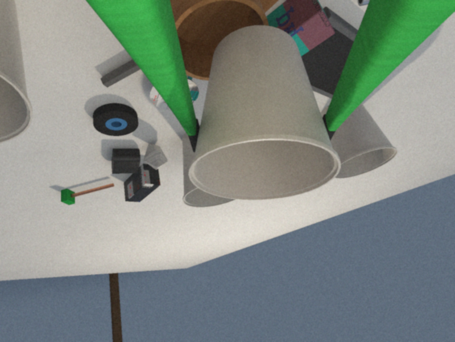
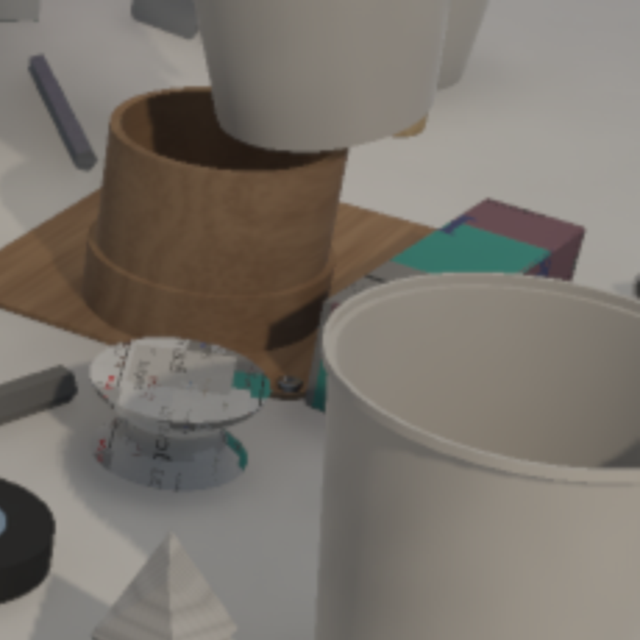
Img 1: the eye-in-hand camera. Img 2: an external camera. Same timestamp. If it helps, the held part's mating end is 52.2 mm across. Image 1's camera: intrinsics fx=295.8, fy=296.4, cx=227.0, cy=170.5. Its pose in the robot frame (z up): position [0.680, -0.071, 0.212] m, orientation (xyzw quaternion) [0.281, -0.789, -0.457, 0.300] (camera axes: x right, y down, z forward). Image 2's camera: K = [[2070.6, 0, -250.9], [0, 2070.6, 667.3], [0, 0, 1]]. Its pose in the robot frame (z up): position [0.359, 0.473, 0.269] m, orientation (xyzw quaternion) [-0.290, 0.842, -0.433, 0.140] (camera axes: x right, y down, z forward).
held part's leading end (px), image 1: (255, 61)
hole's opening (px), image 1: (219, 44)
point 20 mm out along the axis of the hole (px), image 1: (227, 69)
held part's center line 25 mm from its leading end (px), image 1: (257, 94)
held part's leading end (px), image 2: (324, 103)
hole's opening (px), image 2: (229, 128)
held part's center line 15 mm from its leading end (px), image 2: (323, 46)
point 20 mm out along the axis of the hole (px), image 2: (241, 51)
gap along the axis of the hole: 9.0 mm
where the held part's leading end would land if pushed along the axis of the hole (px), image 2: (318, 138)
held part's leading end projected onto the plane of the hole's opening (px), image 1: (251, 51)
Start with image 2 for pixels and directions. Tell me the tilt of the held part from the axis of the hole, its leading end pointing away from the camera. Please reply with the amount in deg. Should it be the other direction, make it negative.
5
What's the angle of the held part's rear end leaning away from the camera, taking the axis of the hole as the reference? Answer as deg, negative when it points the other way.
-5
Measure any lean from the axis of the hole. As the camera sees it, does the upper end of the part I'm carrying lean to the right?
No
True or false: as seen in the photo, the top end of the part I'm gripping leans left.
True
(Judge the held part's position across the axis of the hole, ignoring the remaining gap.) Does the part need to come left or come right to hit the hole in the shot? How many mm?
Left, 22.1 mm
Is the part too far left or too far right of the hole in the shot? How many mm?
Right, 22.1 mm
